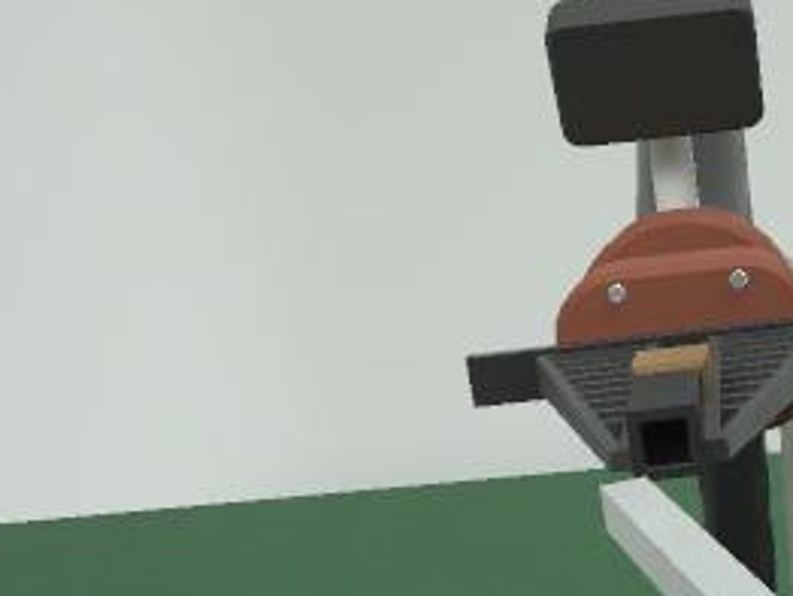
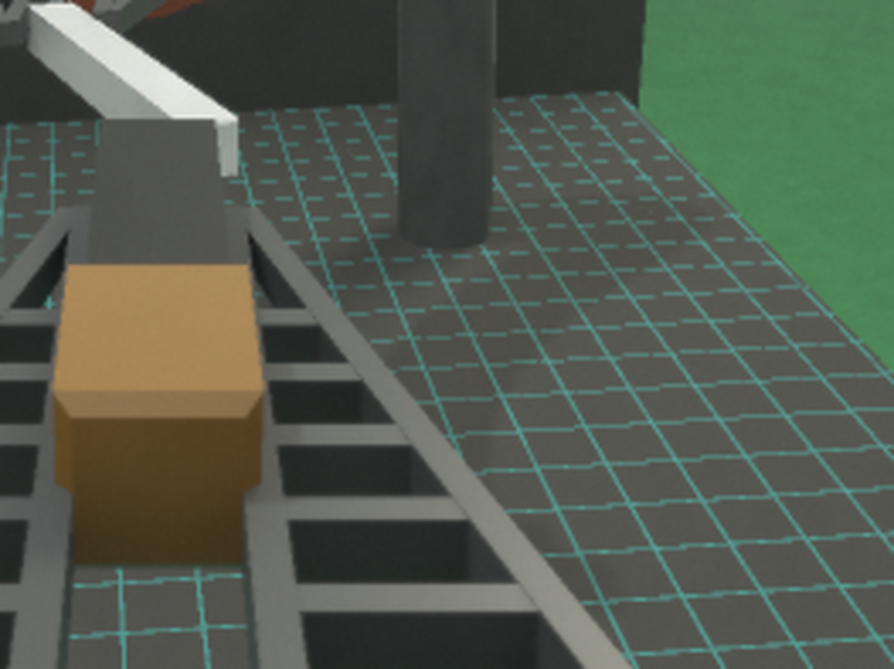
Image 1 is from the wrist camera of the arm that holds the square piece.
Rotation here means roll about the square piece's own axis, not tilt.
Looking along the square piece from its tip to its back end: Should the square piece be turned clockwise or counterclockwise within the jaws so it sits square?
counterclockwise
